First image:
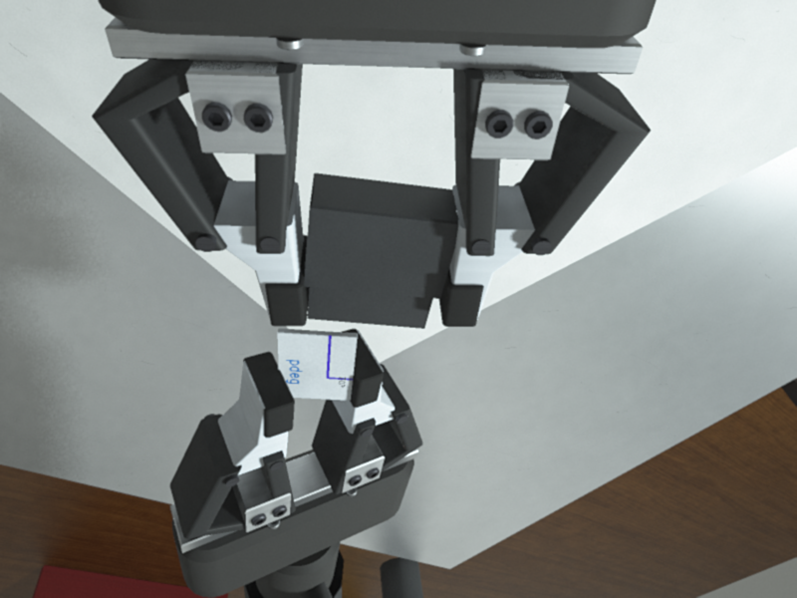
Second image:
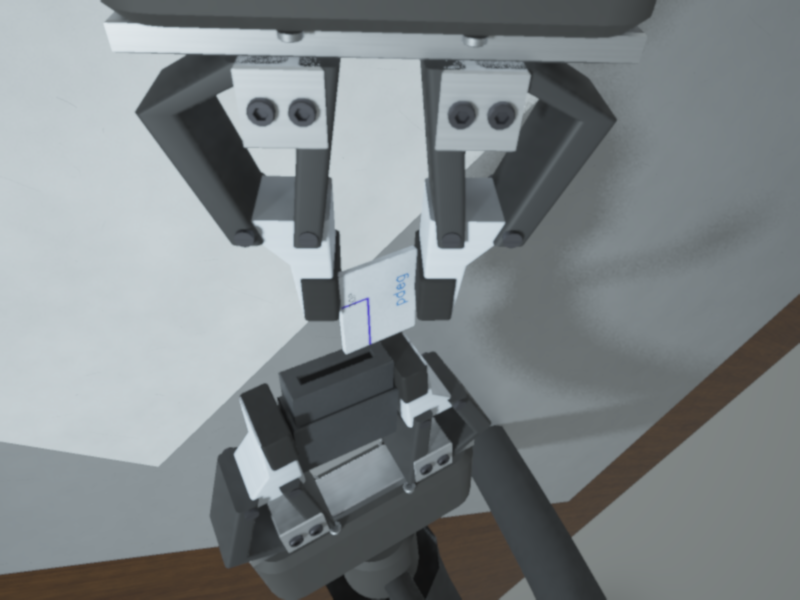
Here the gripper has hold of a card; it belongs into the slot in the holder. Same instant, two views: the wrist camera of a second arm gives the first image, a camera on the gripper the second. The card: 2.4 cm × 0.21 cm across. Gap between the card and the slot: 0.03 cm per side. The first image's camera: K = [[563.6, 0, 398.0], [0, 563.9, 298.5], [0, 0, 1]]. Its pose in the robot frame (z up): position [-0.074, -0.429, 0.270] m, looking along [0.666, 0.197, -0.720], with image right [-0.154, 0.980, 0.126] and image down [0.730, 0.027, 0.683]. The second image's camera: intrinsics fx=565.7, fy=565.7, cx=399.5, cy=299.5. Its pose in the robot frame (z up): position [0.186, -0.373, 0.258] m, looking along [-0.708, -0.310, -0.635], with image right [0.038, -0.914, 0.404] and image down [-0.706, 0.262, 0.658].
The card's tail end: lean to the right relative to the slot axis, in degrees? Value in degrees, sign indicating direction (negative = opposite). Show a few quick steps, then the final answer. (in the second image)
Leading end at (379, 337)
30 mm back along its center line: (377, 266)
If it were straight, that would be at (380, 264)
The difference has a component of 3.8 px to the left
At about 3.63 px/mm, that's 3.8 / 3.63 = 1.0 mm
Its tail end leans asin(1.0 / 30) = 2° that way, so its leading end points to the right
=> -2
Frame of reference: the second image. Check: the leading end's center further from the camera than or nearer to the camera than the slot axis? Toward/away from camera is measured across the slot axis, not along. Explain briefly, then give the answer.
The second image: leading end at (379, 337), slot at (336, 366)
The first image: leading end at (317, 332), slot at (366, 309)
Let g be the gap along the axis, d the offset away from the second image's camera, and s the offset to the right in the second image
s ≈ 13.6 mm
In the second image it looks 8.0 mm out along the axis: 0.63 g + 0.77 d - 0.05 s = 8.0
In the first image it looks 9.5 mm out along the axis: 0.72 g - 0.59 d + 0.37 s = 9.5
Solving: g = 9.2 mm, d = 3.7 mm
=> Further
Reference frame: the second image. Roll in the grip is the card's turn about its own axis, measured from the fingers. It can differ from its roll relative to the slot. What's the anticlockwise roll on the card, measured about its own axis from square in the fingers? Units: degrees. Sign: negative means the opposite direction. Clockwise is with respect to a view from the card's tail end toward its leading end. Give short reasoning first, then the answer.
Across its leading end, its midline runs from (344, 352) to (412, 323)
Square in the fingers, that would run from (340, 338) to (417, 336)
So it's rolled about 27° anticlockwise
=> 27
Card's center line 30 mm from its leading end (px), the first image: (315, 392)
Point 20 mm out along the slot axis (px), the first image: (359, 353)
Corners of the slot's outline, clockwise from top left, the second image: (298, 377), (369, 350), (373, 355), (301, 383)
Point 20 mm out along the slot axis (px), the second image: (333, 323)
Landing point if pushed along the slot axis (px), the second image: (379, 356)
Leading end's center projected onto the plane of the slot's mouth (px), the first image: (319, 311)
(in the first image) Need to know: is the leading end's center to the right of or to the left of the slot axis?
Left
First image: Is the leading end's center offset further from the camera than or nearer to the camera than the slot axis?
Nearer
